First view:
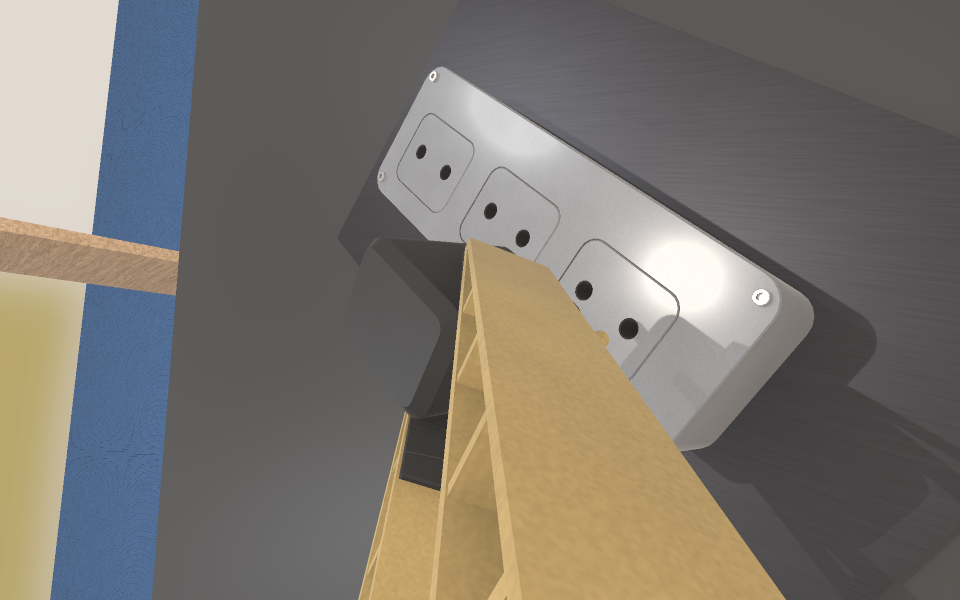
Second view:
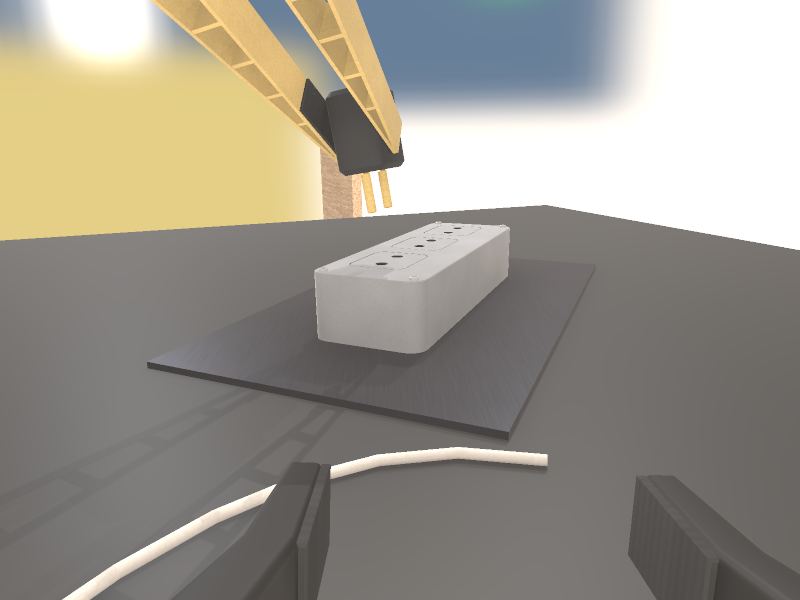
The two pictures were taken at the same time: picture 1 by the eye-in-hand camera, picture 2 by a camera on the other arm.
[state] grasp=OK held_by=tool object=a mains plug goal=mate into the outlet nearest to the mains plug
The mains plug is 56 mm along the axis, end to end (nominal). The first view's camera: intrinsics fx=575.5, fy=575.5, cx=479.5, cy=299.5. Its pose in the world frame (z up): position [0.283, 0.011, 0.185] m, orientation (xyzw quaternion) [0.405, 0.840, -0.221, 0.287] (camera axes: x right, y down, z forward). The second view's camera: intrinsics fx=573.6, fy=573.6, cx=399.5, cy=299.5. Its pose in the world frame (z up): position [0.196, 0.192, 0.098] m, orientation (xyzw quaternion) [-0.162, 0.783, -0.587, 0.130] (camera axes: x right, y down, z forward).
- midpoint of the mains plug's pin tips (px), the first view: (575, 316)
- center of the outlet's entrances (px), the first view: (605, 309)
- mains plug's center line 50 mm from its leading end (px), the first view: (413, 323)
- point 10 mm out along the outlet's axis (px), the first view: (587, 304)
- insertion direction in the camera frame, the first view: [0.66, 0.14, 0.74]
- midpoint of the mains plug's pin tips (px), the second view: (380, 210)
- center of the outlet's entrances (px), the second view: (389, 260)
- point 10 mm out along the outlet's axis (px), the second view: (389, 240)
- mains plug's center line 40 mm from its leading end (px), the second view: (365, 125)
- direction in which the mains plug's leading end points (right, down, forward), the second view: [0.17, 0.96, 0.22]
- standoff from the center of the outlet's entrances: 26.4 mm
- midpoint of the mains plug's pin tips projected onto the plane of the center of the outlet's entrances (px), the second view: (381, 263)
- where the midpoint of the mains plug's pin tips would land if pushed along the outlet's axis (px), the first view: (625, 327)

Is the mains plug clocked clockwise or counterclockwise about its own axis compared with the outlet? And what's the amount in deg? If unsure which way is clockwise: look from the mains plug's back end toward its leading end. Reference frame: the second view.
counterclockwise, 2 degrees

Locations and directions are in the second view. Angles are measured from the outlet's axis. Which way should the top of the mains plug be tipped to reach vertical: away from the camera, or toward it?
toward

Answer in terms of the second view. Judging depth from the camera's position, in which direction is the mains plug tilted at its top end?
Away from the camera's position

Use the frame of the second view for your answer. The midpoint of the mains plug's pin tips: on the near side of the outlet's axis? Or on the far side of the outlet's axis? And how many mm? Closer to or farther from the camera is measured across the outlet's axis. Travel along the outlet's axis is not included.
near side, 7.7 mm

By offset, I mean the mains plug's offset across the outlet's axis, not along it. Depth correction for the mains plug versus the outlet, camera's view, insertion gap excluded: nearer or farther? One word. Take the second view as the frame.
farther

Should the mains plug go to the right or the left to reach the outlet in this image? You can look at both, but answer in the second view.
The right

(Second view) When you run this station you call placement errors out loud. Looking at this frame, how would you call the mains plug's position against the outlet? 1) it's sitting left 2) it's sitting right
1

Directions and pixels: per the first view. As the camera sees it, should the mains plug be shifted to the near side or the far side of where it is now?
the far side

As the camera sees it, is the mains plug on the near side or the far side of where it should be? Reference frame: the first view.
the near side
